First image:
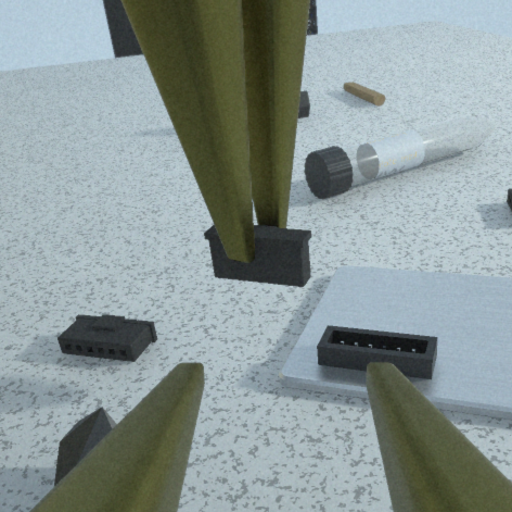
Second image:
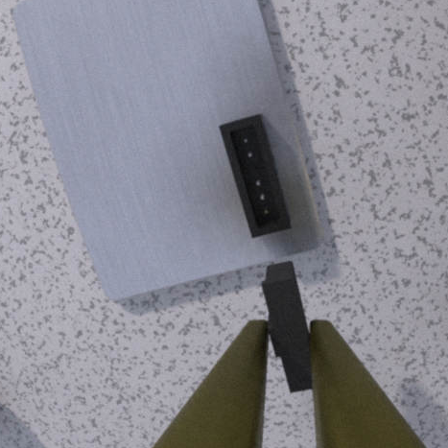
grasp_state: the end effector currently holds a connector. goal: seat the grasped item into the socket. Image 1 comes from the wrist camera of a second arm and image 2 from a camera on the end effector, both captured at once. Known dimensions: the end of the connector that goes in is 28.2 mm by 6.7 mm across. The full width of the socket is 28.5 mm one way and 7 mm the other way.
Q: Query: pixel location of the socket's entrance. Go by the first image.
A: (377, 341)
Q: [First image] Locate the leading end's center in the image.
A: (262, 277)
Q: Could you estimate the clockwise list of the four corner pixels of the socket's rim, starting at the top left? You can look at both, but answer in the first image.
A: (332, 330), (428, 340), (425, 354), (326, 342)
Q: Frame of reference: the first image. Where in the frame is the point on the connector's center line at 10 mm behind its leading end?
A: (258, 246)
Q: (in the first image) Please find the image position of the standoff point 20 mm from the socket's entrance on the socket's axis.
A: (376, 280)
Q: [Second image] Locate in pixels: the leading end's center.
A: (291, 312)
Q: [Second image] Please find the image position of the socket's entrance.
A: (255, 177)
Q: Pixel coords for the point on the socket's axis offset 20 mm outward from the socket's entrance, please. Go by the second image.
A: (249, 192)
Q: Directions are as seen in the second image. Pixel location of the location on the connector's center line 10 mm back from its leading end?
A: (291, 330)
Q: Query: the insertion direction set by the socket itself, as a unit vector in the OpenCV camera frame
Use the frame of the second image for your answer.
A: [0.00, -0.37, 0.93]
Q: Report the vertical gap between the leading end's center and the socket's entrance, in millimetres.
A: 19 mm
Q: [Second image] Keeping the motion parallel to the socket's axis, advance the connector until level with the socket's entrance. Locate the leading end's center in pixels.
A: (291, 284)
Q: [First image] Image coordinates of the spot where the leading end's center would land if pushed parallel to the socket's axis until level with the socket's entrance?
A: (268, 331)
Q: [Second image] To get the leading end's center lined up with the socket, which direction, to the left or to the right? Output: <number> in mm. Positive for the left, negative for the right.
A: 14
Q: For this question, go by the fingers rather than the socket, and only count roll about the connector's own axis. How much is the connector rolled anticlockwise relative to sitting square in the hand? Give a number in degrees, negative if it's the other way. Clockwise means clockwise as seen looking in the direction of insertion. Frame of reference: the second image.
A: 13
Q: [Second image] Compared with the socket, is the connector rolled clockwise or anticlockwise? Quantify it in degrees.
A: Clockwise, 2 deg
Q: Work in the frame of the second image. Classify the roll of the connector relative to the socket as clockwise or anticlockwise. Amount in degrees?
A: Clockwise, 2 deg
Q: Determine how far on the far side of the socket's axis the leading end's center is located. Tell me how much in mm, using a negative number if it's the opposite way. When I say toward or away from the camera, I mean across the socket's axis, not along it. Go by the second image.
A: 30
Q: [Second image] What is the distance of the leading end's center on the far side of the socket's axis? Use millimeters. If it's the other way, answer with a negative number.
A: 30
